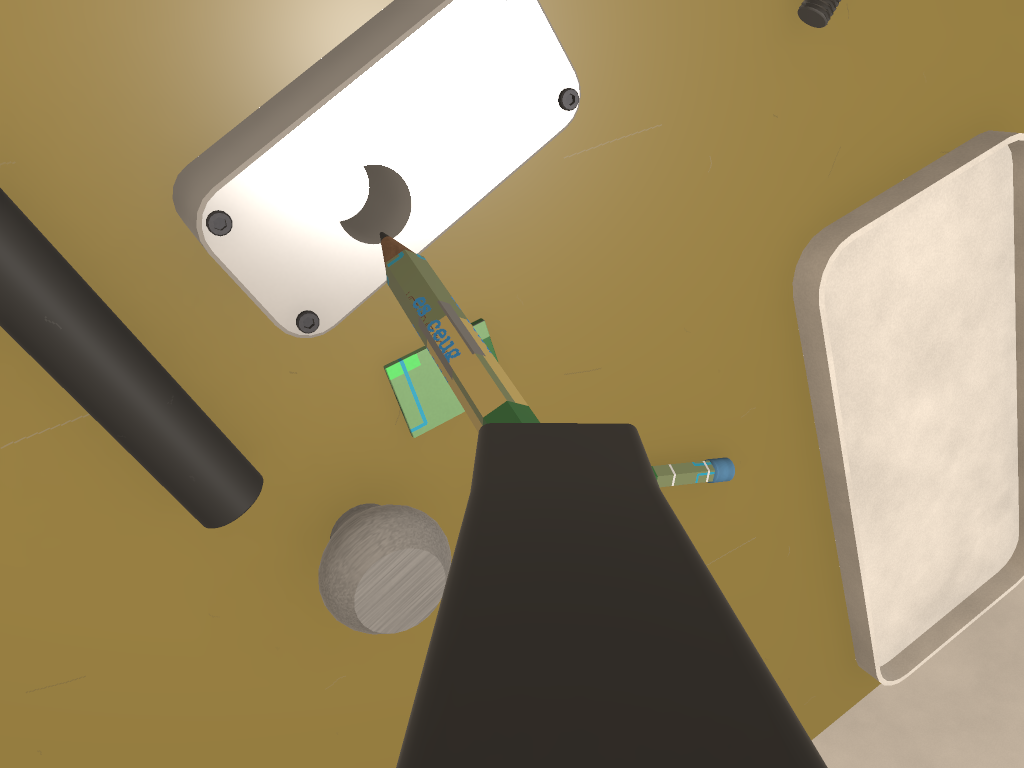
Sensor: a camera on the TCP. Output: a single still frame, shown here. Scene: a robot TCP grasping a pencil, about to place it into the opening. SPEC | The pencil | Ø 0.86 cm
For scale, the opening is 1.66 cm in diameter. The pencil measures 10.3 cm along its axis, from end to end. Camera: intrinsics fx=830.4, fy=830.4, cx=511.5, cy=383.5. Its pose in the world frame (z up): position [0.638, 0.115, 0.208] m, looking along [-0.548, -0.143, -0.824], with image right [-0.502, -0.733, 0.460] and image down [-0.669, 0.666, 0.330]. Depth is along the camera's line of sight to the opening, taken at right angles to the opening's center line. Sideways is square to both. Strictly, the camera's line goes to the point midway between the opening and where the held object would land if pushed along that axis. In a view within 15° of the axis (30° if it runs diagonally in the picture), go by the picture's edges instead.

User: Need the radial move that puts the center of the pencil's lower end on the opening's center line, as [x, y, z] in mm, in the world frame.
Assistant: [2.4, -3.9, 0.0]
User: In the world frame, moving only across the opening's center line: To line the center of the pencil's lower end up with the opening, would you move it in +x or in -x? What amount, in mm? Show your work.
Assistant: Move down in the image ≈ -4.6 mm, along [-0.42, 0.91, 0.00]
Move away from the camera ≈ -0.5 mm, along [-0.91, -0.42, 0.00]
x: -4.6 × -0.42 + -0.5 × -0.91 = 2.4 mm
Answer: 2.4 mm +x
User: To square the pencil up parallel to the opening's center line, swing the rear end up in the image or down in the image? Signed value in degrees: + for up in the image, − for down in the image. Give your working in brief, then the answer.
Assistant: Leading end at (381, 233)
50 mm back along its center line: (477, 379)
If it were straight, that would be at (490, 292)
The difference has a component of 85.3 px down in the image
At about 6.37 px/mm, that's 85.3 / 6.37 = 13.4 mm
Its rear end leans asin(13.4 / 50) = 16° that way, so its leading end points up in the image
Answer: 16
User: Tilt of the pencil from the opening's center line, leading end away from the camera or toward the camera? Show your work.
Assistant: Leading end at (381, 233)
50 mm back along its center line: (477, 379)
If it were straight, that would be at (490, 292)
The difference has a component of 34.4 px away from the camera
At about 5.5 px/mm, that's 34.4 / 5.5 = 6.3 mm
Its rear end leans asin(6.3 / 50) = 7° that way, so its leading end points toward the camera
Answer: Toward
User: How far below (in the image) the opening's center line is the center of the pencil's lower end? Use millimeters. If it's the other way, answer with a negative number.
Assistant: 4.6
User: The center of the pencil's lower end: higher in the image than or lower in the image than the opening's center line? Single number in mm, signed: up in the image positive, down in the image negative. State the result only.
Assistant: -4.6
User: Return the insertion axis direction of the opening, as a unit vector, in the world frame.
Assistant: [0.00, 0.00, -1.00]
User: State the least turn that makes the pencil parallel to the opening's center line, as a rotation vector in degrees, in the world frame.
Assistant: [11, 13, 0]
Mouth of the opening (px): (374, 204)
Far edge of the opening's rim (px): (407, 221)
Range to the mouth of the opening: 18.1 cm
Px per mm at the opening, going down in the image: 4.8
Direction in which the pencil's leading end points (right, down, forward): [-0.41, -0.59, 0.69]
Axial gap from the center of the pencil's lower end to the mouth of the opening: 9.3 mm
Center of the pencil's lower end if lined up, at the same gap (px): (389, 211)
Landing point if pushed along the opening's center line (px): (367, 225)
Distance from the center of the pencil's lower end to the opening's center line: 4.6 mm
